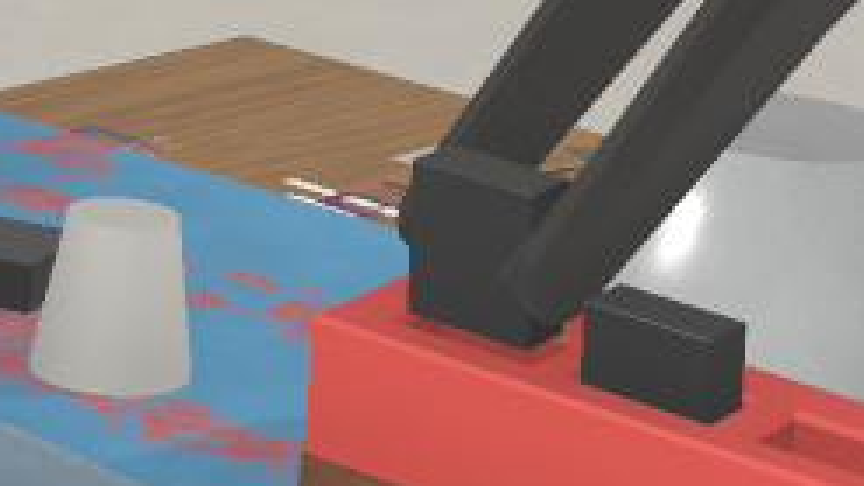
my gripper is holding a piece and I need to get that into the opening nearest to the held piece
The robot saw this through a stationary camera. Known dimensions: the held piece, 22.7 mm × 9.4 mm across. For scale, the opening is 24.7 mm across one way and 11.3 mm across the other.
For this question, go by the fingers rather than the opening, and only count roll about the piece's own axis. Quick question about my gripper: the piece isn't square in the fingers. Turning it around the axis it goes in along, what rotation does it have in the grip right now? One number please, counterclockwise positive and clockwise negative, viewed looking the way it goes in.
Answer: 16°
